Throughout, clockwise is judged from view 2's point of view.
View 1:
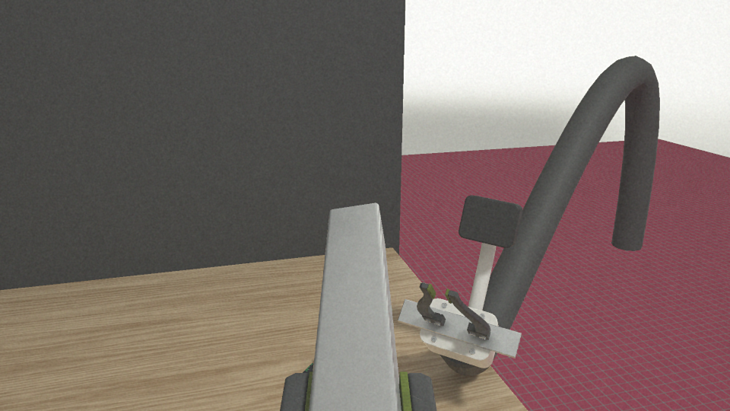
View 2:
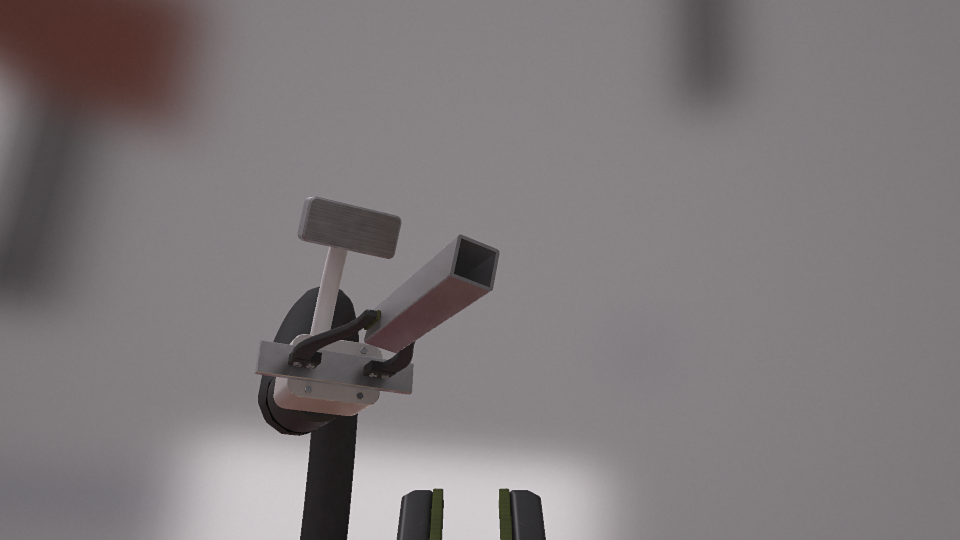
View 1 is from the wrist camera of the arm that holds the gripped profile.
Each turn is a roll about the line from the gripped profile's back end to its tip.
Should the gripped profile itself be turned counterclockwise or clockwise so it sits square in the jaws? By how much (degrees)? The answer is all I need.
9° counterclockwise
